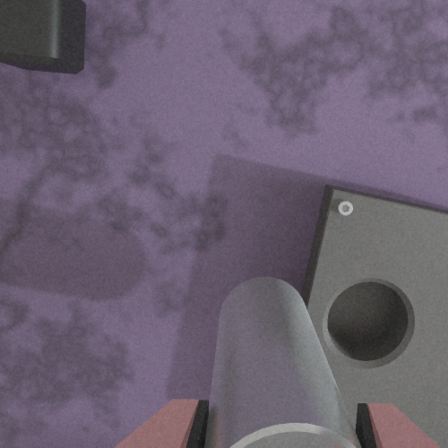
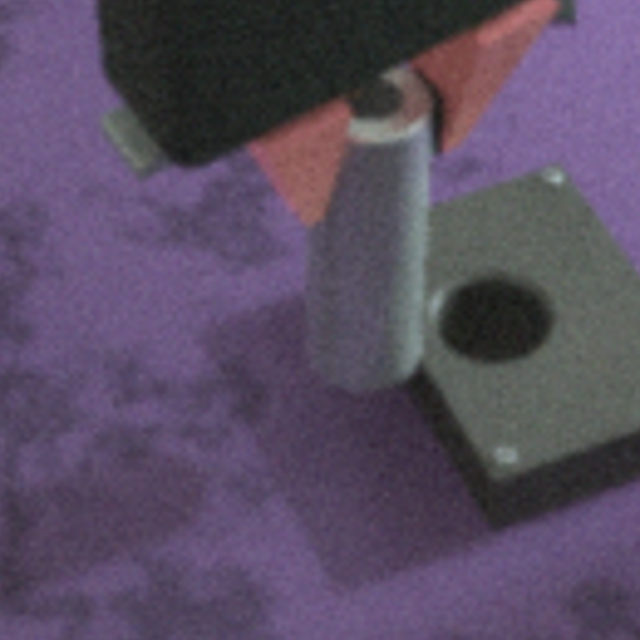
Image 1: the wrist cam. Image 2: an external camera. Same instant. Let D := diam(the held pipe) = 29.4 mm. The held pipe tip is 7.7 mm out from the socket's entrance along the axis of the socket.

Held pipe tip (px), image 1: (263, 319)
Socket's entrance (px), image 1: (369, 323)
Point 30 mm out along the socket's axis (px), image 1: (390, 361)
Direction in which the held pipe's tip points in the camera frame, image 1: [-0.14, -0.10, 0.99]
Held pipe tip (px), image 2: (362, 348)
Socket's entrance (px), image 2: (491, 316)
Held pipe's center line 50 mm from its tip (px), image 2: (366, 207)
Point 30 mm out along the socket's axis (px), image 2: (493, 236)
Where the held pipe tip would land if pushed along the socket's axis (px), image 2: (363, 368)
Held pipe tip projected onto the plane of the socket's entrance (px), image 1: (263, 311)
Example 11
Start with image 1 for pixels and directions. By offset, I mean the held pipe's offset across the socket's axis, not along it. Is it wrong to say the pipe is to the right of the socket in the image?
Yes
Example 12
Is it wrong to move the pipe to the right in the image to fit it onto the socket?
No
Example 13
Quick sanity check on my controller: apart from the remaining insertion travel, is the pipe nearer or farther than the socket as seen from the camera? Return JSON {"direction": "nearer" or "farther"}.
{"direction": "nearer"}
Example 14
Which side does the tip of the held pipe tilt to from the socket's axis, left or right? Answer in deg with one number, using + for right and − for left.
-3
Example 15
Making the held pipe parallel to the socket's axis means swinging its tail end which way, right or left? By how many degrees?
Left, 3°
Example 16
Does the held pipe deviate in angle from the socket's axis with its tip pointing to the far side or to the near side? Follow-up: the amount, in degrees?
Near side, 1°
